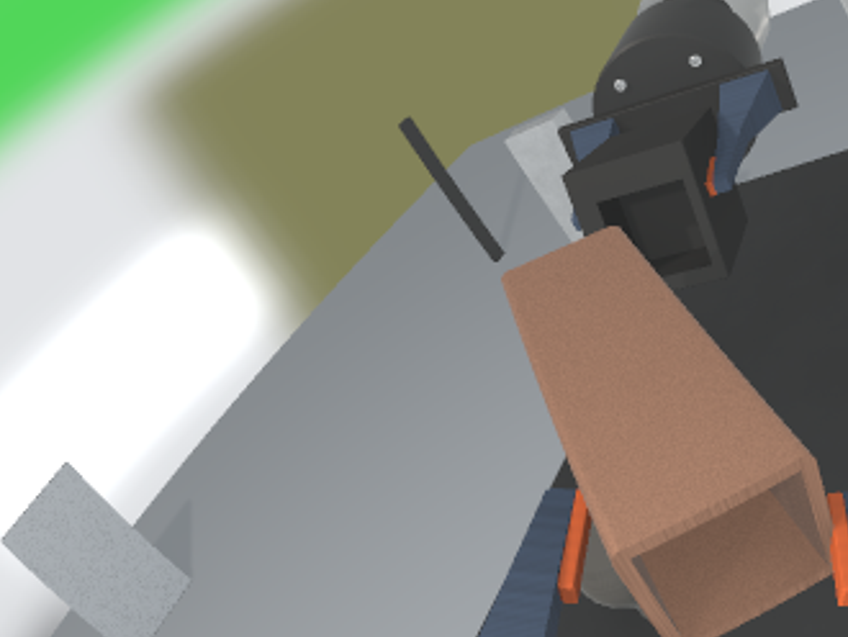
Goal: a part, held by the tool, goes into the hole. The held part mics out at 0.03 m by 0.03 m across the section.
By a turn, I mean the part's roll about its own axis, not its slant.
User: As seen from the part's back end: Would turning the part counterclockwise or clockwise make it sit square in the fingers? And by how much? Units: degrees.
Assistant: Clockwise, 17°
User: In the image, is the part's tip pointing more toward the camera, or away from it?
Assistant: Away
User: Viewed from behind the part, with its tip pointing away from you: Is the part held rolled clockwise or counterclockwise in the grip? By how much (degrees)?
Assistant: Counterclockwise, 17°
